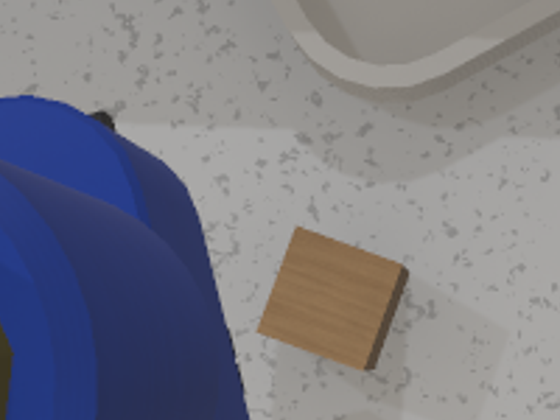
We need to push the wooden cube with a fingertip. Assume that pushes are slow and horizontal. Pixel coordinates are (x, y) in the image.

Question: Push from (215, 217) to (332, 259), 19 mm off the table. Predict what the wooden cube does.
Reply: It slides, and turns clockwise by about 25° (seen from above).
